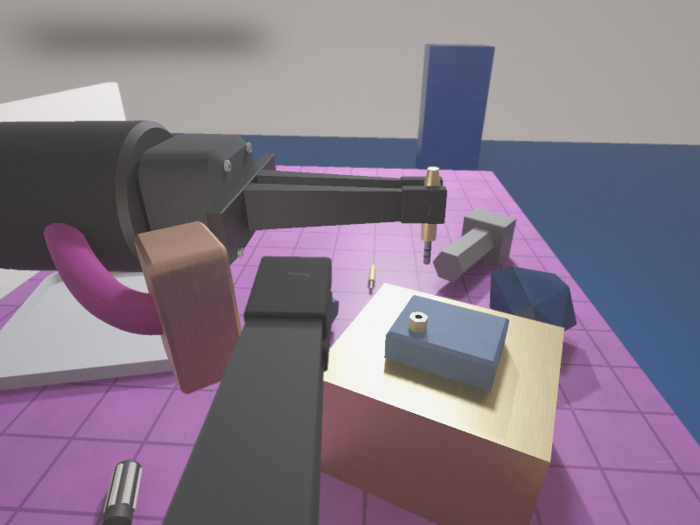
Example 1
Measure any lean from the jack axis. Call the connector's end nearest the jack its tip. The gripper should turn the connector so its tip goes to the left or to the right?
So the tip goes to the left.

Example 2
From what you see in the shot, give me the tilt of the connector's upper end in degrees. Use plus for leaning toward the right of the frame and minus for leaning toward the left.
-1.6°

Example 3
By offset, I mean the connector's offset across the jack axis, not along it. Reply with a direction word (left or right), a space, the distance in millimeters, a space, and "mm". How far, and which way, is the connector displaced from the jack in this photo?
right 1.4 mm

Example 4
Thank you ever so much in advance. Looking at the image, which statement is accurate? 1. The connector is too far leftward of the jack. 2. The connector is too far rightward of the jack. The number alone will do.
2

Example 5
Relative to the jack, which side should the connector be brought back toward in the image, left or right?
Left

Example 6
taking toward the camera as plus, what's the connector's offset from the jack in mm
+1.8 mm

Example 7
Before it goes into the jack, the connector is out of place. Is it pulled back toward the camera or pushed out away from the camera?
Pulled back
